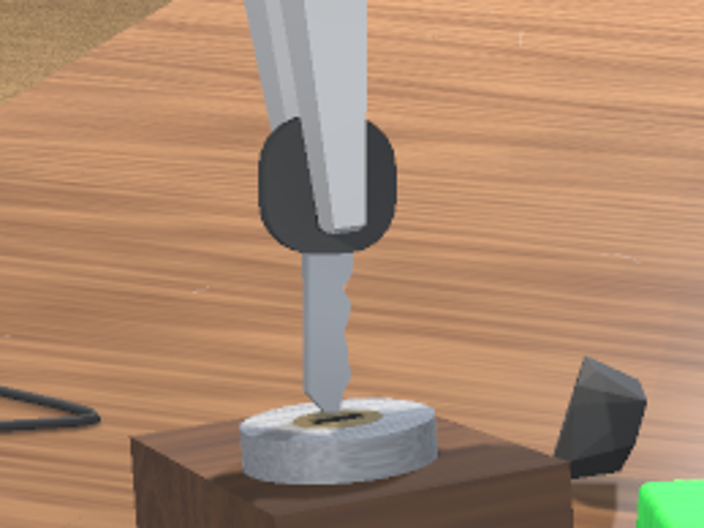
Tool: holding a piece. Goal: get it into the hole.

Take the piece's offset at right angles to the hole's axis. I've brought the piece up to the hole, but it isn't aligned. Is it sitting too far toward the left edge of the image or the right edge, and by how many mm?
The left edge, 1 mm
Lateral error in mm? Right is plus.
-1 mm
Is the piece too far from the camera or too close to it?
Too far from the camera, by 5 mm.
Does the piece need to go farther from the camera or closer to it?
Closer to the camera, by 5 mm.
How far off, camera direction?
5 mm too far from the camera.
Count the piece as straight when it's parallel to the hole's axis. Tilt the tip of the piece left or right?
Right
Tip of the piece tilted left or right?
Left
